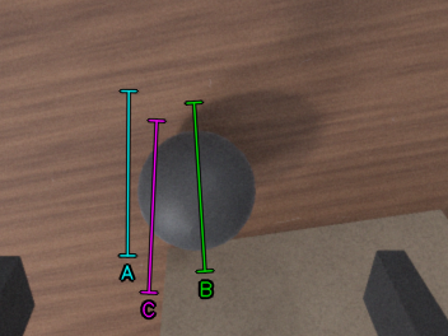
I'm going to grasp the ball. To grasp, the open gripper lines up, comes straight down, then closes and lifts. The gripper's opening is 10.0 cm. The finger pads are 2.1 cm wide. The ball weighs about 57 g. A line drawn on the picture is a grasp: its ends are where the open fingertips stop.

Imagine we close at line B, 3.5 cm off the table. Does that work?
Yes.
